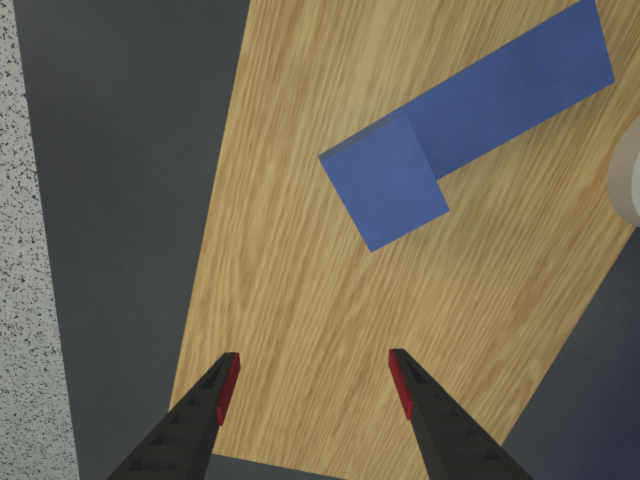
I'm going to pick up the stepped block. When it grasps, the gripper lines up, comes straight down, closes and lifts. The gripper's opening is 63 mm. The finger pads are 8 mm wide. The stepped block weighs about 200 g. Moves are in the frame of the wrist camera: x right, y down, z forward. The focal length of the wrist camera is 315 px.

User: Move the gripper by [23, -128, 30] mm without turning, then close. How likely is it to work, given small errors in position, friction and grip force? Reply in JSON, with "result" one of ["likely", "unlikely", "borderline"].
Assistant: {"result": "unlikely"}

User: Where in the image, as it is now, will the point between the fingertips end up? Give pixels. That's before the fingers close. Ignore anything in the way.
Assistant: [359, 89]

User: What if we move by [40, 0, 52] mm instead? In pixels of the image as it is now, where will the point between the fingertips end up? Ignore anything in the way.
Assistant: [384, 325]

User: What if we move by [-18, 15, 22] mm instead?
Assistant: [278, 373]

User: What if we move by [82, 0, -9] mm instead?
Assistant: [520, 366]

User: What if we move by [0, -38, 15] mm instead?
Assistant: [315, 266]

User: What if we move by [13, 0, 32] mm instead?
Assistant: [340, 335]

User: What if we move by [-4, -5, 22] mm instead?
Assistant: [306, 331]

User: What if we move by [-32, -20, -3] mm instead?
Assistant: [236, 312]

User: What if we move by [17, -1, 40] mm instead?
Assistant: [346, 328]
